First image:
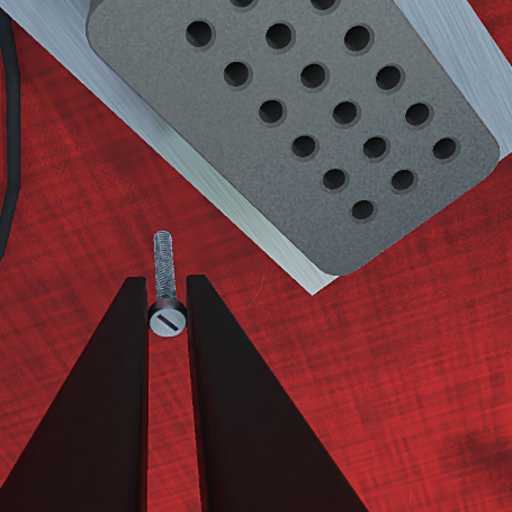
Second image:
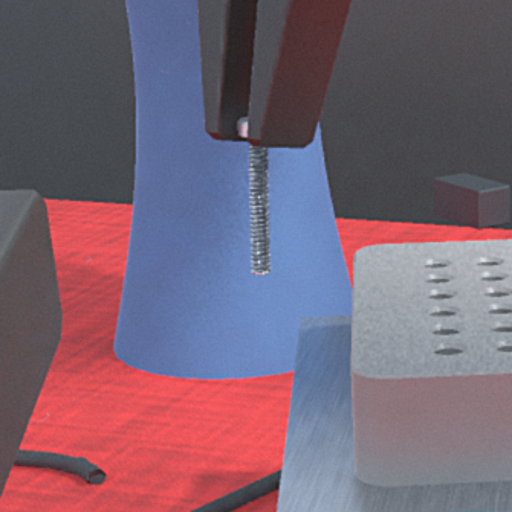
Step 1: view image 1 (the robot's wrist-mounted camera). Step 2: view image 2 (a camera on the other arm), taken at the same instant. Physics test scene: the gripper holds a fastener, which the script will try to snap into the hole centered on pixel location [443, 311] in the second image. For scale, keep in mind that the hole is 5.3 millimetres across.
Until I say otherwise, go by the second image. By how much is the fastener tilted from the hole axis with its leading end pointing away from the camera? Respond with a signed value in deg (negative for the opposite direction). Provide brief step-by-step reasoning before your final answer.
If it were straight, the fastener would be seen about 74° from end-on
It's seen about 74° from end-on
Its back end leans 74 - 74 = 0°
So: 0
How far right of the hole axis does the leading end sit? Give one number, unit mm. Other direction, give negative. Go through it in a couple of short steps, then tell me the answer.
Leading end at [261, 272], hole at [443, 311]
Gap along the axis ≈ 6.9 mm
Pushed straight in, it lands at [262, 305]
Its miss has a component of 180.0 px left
Scale that way ≈ 5.1 px/mm
Offset = 180.0 / 5.1 = 35.3 mm
So: -35.3
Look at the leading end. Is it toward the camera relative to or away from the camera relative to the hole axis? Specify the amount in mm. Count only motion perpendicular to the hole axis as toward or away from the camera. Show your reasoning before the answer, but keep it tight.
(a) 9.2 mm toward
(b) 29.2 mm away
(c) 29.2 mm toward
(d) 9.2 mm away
The second image: leading end at [261, 272], hole at [443, 311]
The first image: leading end at [162, 237], hole at [304, 148]
Let g be the gap along the axis, d the offset away from the second image's camera, and s the offset to the right in the second image
s ≈ -35.3 mm
In the second image it looks 8.8 mm out along the axis: 0.95 g + 0.3 d + 0.02 s = 8.8
In the first image it looks 6.6 mm out along the axis: 0.47 g - 0.83 d - 0.31 s = 6.6
Solving: g = 7.1 mm, d = 9.2 mm
So: d
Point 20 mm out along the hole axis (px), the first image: [321, 193]
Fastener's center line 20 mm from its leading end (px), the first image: [165, 289]
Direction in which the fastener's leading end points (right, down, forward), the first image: [-0.09, -0.57, 0.82]
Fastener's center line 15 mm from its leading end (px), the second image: [259, 198]
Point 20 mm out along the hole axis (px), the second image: [440, 212]
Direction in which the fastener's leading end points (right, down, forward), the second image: [-0.02, 0.97, 0.22]
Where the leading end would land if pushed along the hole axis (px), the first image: [162, 221]
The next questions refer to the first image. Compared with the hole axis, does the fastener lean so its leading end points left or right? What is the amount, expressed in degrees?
Left, 1°
